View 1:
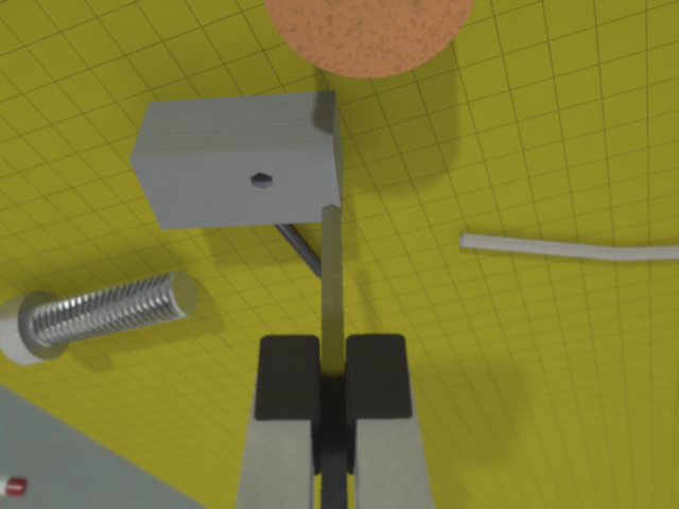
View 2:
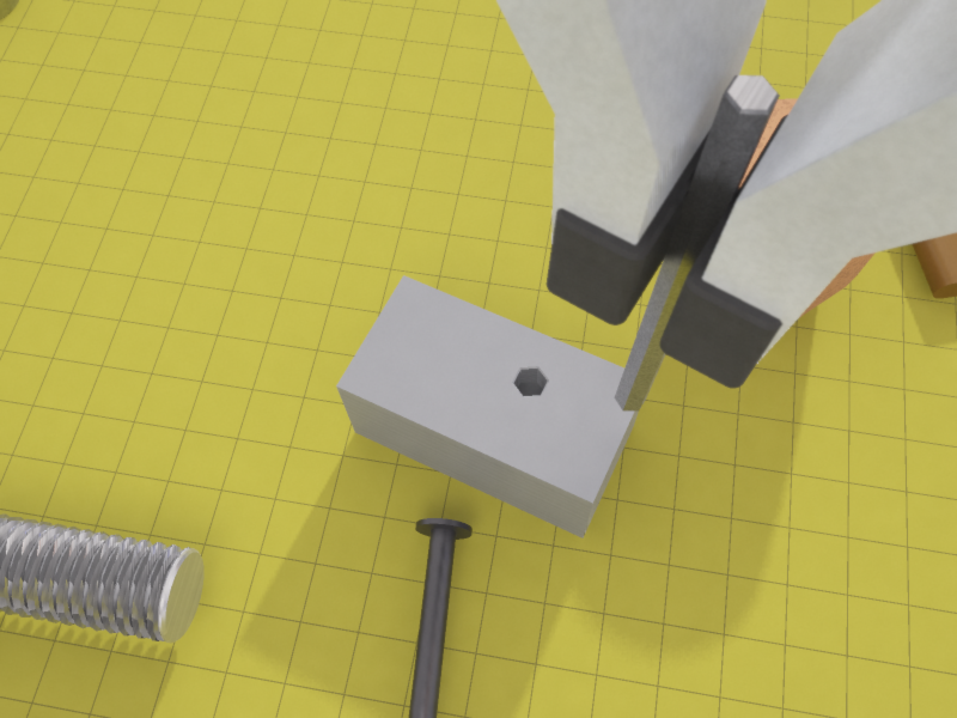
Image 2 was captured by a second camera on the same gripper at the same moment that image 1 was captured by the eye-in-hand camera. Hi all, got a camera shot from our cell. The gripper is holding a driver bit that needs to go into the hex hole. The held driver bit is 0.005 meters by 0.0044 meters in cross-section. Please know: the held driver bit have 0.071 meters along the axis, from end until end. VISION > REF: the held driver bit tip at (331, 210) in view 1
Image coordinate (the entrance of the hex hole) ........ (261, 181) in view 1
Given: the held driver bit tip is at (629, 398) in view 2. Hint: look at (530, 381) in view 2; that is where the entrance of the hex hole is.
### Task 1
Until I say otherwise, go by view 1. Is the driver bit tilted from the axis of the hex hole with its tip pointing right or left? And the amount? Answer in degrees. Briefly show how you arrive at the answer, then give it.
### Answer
Tip at (331, 210)
50 mm back along its center line: (333, 415)
If it were straight, that would be at (323, 415)
The difference has a component of 9.8 px right
At about 5.64 px/mm, that's 9.8 / 5.64 = 1.7 mm
Its tail end leans asin(1.7 / 50) = 2° that way, so its tip points left
Final answer: 2° left
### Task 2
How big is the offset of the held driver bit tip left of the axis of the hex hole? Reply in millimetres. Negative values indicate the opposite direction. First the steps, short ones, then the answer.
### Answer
Tip at (331, 210), hex hole at (261, 181)
Gap along the axis ≈ 10.4 mm
Pushed straight in, it lands at (332, 179)
Its miss has a component of 70.3 px right
Scale that way ≈ 4.19 px/mm
Offset = 70.3 / 4.19 = 16.8 mm
Final answer: -16.8
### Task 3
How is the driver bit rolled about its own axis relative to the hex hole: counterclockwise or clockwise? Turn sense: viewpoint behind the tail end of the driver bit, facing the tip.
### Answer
clockwise
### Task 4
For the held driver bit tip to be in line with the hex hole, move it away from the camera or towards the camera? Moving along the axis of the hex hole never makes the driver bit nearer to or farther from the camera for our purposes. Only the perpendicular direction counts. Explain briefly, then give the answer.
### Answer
View 1: tip at (331, 210), hex hole at (261, 181)
View 2: tip at (629, 398), hex hole at (530, 381)
Let g be the gap along the axis, d the offset away from view 1's camera, and s the offset to the right in view 1
s ≈ 16.8 mm
In view 1 it looks 4.0 mm out along the axis: 0.7 g + 0.71 d - 0.06 s = 4.0
In view 2 it looks -1.8 mm out along the axis: 0.41 g - 0.75 d - 0.51 s = -1.8
Solving: g = 10.5 mm, d = -3.3 mm
Final answer: away
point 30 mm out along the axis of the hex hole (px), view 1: (247, 281)
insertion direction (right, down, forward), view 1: [0.02, -0.77, 0.64]
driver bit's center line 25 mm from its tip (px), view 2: (658, 326)
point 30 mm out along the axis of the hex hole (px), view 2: (535, 294)
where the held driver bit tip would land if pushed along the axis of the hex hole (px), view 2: (622, 423)
